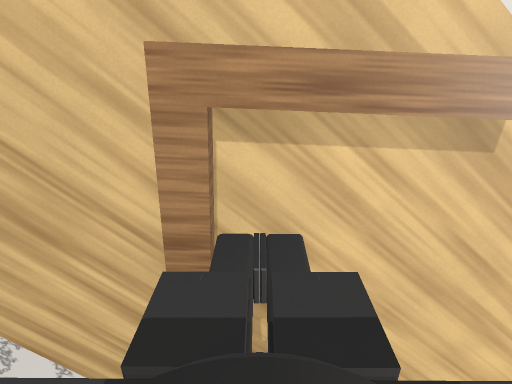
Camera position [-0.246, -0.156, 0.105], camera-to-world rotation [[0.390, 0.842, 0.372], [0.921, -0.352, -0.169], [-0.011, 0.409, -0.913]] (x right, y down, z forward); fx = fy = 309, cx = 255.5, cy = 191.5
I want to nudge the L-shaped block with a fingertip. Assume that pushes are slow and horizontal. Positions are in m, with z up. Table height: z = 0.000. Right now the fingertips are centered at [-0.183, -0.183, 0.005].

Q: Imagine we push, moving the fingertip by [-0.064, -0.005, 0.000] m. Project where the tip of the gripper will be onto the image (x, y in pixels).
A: [165, 92]

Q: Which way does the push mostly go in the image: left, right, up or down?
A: up

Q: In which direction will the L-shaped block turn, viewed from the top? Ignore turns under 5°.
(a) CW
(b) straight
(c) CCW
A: a
